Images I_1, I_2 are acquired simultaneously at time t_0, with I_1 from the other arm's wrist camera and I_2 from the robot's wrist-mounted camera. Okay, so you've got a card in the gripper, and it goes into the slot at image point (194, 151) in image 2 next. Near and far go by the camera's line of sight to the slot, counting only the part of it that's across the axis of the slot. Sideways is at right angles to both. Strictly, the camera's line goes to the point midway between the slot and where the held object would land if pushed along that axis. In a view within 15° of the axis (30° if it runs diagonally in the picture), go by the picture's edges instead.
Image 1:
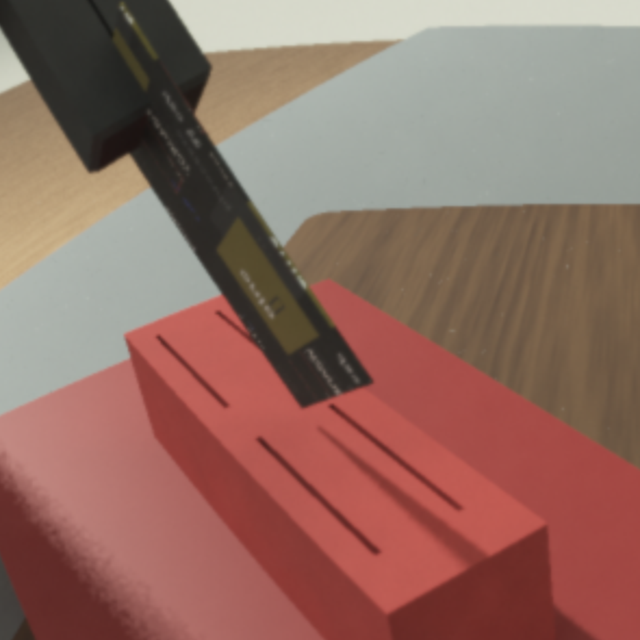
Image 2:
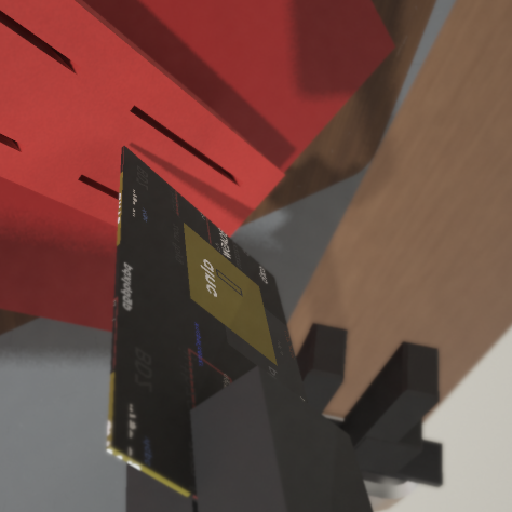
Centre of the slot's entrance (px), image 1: [389, 452]
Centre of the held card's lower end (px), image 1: [333, 397]
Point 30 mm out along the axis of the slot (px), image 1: [369, 331]
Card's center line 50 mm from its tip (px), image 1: [198, 199]
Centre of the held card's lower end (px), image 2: [203, 216]
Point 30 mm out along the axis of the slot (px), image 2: [266, 222]
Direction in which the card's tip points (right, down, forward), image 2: [0.00, -0.65, 0.76]
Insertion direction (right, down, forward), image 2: [-0.53, -0.69, 0.50]
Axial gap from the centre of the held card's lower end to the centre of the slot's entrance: 17.1 mm
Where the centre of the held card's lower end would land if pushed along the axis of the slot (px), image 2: [165, 176]
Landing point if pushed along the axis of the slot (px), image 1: [347, 464]
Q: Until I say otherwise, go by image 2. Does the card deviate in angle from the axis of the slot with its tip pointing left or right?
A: Right
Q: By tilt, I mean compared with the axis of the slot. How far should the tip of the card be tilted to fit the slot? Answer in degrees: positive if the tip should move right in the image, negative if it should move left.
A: -17°
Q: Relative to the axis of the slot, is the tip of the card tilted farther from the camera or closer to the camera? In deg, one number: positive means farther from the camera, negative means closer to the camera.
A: 30
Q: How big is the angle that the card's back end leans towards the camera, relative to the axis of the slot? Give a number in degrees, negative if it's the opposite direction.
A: 30
